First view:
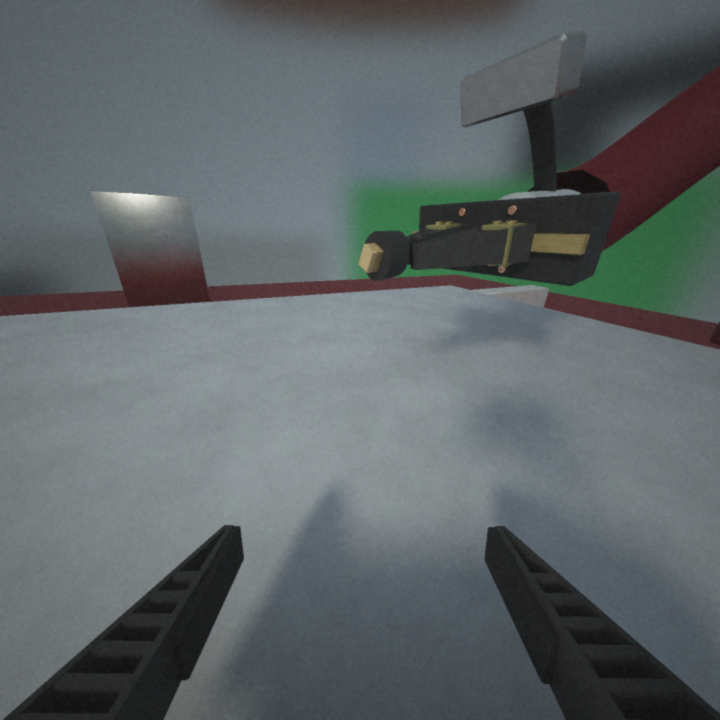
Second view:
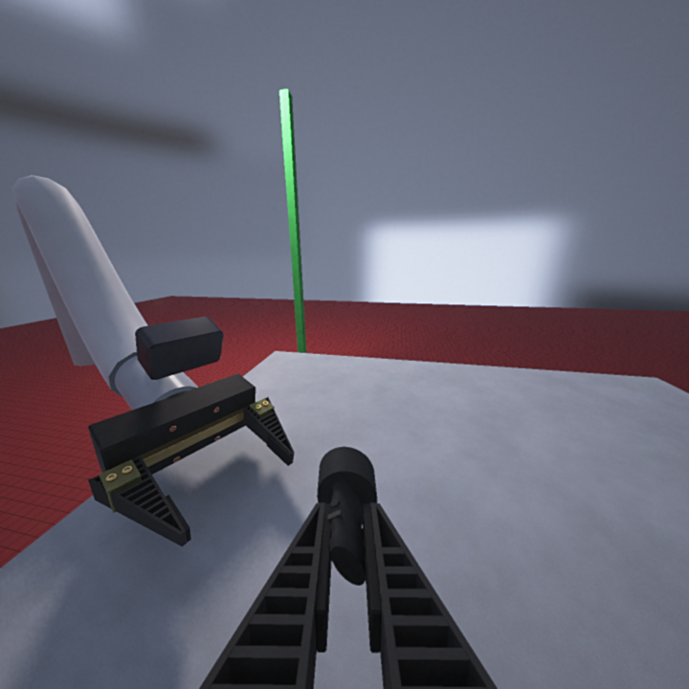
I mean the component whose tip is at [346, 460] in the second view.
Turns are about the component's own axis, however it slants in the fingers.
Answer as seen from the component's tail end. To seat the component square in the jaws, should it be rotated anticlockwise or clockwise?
clockwise
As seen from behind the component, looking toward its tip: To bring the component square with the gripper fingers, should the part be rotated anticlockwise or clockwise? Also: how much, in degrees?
clockwise, 28°
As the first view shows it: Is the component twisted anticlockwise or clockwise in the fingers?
clockwise
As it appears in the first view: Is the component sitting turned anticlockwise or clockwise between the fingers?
clockwise
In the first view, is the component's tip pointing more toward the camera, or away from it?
toward
